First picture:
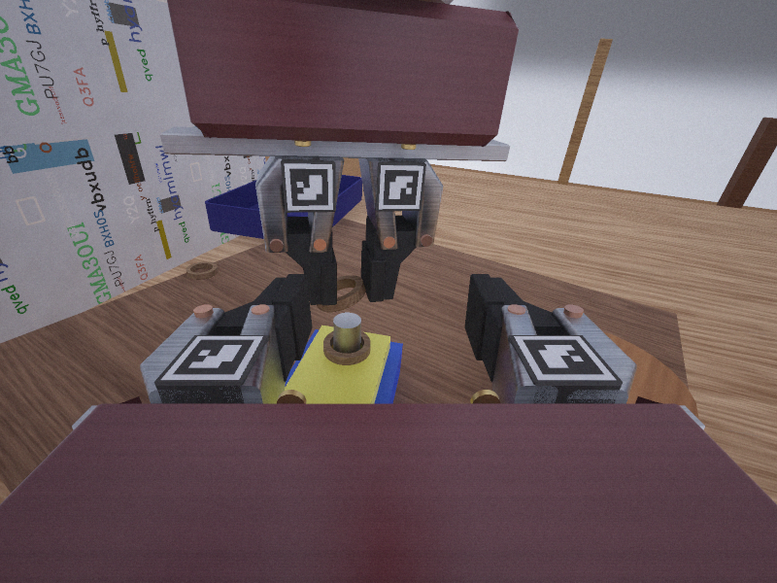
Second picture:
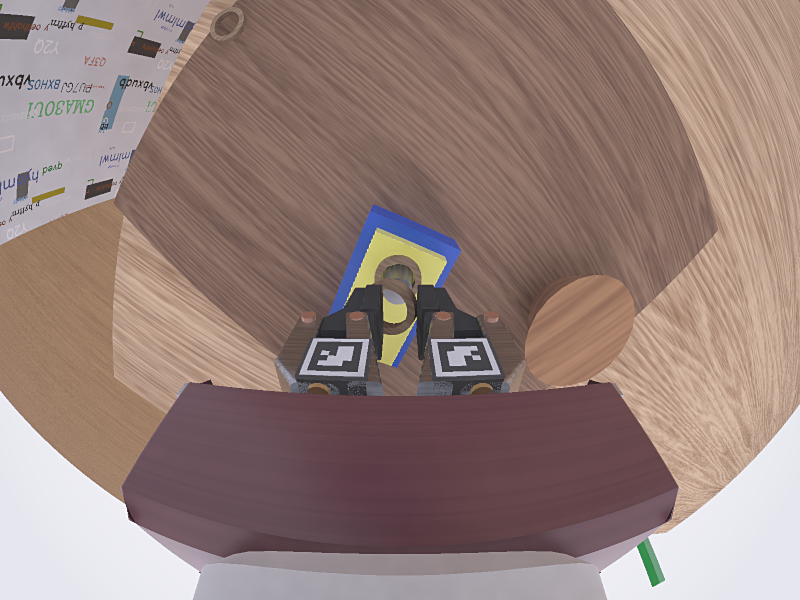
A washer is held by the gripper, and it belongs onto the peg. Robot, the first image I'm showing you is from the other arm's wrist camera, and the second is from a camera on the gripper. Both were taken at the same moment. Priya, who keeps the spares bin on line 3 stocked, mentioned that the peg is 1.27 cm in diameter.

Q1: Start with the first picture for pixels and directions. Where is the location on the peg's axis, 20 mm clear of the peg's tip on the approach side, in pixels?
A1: [347, 282]
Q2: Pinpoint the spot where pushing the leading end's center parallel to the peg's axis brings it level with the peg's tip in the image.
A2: [341, 320]
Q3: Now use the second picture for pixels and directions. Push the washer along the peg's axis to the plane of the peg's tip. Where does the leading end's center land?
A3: [391, 291]
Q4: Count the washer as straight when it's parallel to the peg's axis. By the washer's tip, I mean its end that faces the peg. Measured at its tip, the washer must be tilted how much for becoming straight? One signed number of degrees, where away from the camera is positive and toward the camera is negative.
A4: -4°
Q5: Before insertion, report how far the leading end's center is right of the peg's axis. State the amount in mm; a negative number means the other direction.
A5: -2.6
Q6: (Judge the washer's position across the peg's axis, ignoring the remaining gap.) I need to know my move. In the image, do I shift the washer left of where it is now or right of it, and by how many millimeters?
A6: Right of it, 2.6 mm
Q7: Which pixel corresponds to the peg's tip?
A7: [397, 291]
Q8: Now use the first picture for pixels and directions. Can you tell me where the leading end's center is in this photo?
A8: [341, 297]
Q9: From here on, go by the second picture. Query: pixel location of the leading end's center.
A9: [391, 304]
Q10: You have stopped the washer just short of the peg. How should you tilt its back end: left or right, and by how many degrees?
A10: Right, 19°
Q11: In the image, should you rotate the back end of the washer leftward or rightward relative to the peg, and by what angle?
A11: Rightward, 19°
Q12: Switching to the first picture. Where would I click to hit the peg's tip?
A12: [347, 320]
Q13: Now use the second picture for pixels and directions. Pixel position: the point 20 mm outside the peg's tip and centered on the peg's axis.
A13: [397, 314]
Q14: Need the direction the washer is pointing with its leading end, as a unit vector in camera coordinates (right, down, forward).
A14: [0.32, -0.35, 0.88]
